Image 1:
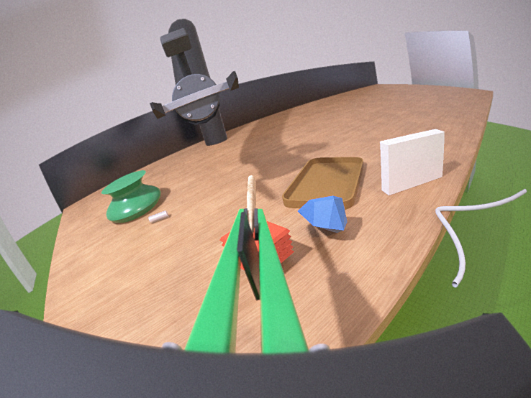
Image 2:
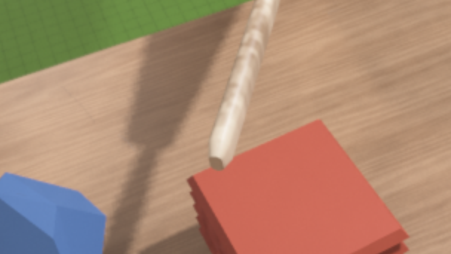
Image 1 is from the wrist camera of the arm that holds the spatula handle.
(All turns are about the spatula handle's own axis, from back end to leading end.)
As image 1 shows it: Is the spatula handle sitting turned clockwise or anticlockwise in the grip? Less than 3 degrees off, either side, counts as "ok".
Anticlockwise
